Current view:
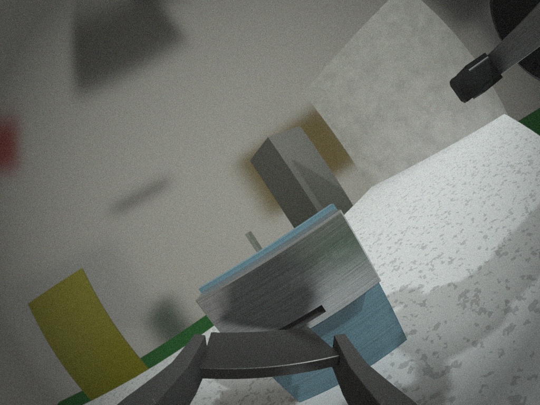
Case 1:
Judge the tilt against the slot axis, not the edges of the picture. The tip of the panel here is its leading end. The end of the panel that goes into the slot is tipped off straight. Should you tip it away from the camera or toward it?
toward
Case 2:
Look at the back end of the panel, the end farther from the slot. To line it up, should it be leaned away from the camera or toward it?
Away
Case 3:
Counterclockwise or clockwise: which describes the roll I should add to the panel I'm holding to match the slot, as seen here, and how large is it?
Counterclockwise, 32.5°.
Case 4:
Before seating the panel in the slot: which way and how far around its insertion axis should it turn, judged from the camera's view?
counterclockwise 32.5°
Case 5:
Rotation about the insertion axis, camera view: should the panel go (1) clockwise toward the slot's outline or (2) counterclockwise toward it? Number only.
2
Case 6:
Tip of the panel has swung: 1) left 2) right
1
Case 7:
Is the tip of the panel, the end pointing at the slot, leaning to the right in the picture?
No
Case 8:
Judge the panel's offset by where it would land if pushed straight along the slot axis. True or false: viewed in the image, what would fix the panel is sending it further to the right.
True
